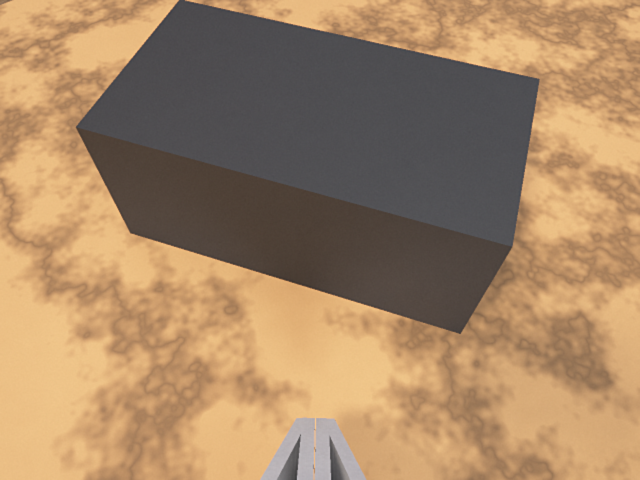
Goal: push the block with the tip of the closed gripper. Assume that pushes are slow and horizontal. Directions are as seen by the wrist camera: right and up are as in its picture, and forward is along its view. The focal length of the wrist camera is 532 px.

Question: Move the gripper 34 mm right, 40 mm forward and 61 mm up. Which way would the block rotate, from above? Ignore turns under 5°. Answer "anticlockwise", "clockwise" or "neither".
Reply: anticlockwise

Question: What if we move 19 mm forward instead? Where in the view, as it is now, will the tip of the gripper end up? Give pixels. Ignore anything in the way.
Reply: (315, 415)

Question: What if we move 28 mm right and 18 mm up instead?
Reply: (454, 357)

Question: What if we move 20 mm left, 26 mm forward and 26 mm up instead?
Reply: (237, 302)

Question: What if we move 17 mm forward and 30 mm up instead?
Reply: (315, 289)
